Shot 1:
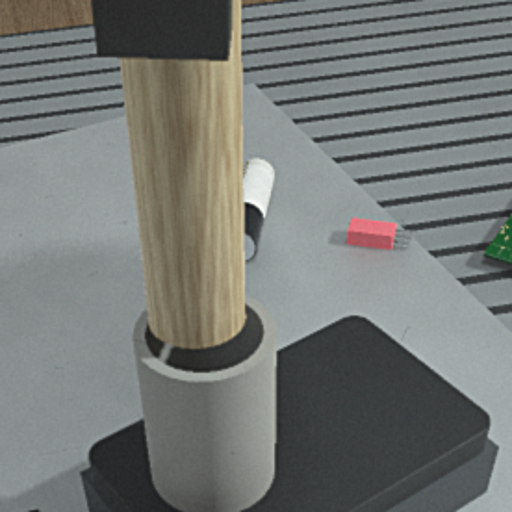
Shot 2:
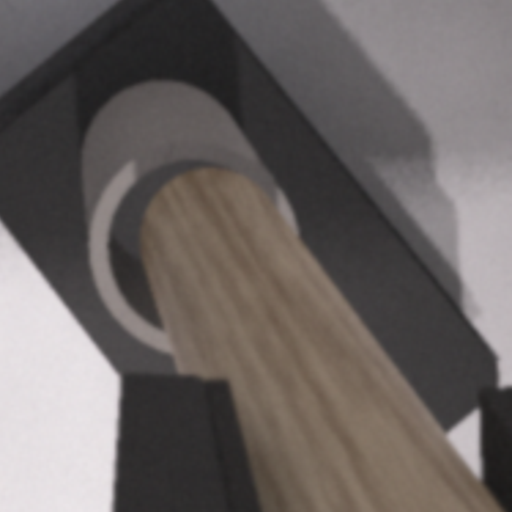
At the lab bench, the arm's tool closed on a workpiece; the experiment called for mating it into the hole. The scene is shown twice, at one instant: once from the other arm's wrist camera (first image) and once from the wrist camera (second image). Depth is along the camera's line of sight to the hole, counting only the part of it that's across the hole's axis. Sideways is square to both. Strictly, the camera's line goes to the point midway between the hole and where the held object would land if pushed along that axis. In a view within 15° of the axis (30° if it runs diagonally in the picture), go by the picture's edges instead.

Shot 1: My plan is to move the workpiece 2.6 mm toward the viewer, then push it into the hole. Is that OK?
No. Tilt the workpiece's rear end 2 degrees toward the viewer, pivoting on its leading end. Then make that move, and slide it straight in.
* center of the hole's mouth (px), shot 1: x=204, y=332
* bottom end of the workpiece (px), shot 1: x=196, y=317
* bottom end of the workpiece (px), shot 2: x=211, y=241
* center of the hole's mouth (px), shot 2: x=194, y=248
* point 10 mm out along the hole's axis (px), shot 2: x=203, y=273
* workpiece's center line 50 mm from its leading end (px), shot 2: x=296, y=405
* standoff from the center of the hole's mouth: 2.2 mm
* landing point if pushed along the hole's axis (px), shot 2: x=209, y=236
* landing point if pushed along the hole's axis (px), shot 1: x=197, y=324
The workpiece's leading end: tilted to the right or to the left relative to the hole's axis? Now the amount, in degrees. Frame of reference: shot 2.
left, 2 degrees
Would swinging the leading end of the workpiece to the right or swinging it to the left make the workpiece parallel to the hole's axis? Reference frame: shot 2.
right
